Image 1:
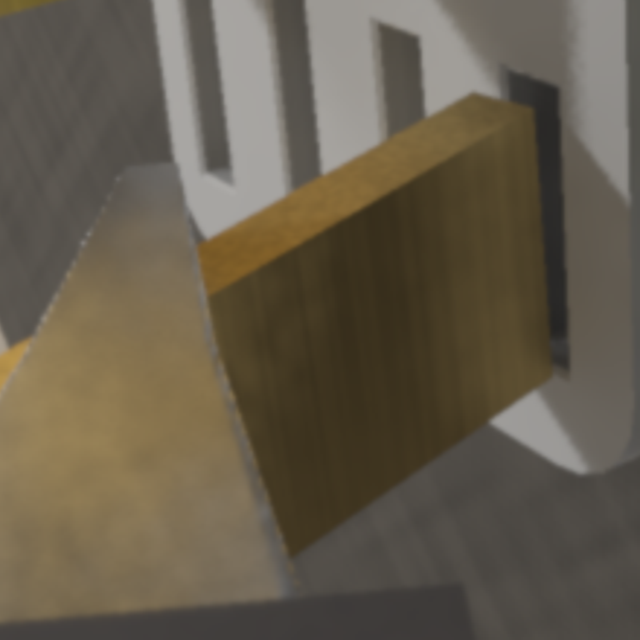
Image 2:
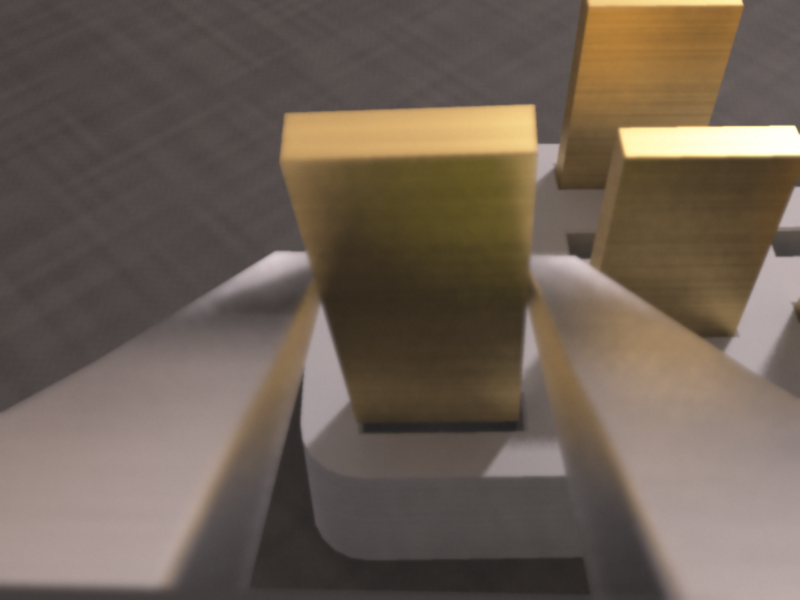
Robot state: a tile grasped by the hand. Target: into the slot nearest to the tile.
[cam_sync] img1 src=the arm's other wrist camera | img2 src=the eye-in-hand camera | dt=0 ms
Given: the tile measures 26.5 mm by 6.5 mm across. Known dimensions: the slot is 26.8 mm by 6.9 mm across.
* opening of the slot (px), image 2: (442, 413)
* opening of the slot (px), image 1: (535, 225)
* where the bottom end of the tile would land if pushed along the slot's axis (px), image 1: (529, 231)
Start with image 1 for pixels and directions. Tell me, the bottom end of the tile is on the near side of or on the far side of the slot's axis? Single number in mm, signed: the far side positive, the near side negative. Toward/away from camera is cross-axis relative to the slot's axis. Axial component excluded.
1
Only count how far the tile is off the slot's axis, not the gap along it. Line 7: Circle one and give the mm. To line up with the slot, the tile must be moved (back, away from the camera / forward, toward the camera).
Forward, toward the camera, 1 mm
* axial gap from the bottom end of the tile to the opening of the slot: 2 mm
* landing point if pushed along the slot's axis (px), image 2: (437, 409)
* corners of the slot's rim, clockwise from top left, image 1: (502, 70), (555, 89), (566, 375), (516, 348)
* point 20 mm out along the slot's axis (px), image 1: (343, 297)
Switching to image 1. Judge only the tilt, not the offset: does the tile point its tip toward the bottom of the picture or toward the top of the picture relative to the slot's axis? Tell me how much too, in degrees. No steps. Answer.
up, 9°
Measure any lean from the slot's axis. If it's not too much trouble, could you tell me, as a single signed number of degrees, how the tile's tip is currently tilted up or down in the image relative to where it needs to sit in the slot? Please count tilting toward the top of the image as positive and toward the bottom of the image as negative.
+9°
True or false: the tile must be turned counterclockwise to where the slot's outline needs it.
True
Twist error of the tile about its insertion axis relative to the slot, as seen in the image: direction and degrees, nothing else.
clockwise 2°
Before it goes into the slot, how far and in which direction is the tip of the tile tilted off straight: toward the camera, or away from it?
7° away from the camera
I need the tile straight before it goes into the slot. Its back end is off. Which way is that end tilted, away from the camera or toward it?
Toward the camera.
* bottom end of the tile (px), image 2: (437, 404)
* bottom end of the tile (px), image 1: (515, 237)
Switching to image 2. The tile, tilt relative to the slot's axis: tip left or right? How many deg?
right, 3°
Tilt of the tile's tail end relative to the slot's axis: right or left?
left
